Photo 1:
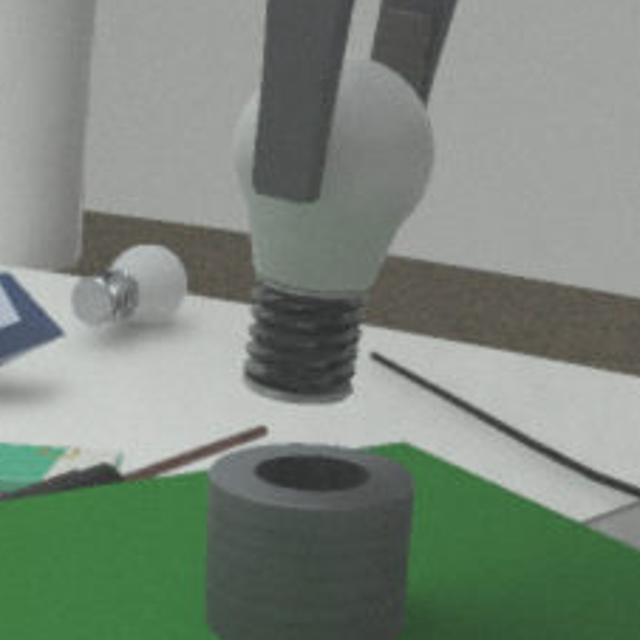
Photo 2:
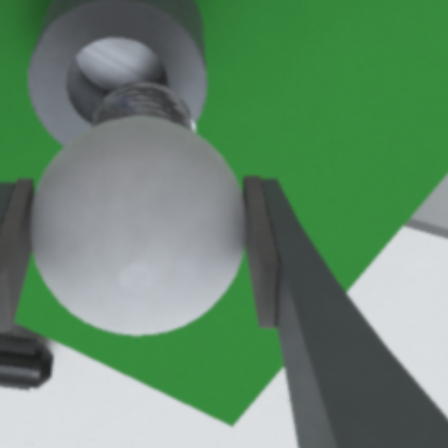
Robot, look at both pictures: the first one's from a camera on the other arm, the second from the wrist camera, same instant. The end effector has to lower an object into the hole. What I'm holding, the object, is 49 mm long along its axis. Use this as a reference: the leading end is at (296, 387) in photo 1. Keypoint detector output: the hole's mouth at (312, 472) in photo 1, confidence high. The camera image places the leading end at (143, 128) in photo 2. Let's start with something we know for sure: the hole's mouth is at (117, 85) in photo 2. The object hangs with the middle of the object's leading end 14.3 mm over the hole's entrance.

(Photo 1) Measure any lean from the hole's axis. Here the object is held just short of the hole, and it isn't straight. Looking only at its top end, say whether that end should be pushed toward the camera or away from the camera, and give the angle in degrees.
Away from the camera, 3.2°
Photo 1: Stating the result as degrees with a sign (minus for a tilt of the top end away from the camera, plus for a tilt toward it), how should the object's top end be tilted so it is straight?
-3.2°
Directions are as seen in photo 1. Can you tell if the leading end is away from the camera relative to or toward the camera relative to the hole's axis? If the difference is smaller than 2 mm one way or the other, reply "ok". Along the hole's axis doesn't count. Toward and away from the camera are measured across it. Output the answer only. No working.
Toward
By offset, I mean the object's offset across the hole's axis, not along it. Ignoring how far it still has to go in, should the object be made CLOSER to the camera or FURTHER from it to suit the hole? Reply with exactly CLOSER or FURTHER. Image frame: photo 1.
FURTHER
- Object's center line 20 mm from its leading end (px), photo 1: (316, 255)
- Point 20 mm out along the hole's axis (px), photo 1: (321, 344)
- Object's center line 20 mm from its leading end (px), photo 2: (140, 178)
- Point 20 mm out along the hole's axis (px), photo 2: (109, 137)
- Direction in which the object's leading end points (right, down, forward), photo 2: [-0.01, -0.36, 0.93]
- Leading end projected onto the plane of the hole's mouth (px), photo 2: (146, 92)
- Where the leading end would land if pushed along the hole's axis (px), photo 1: (290, 479)
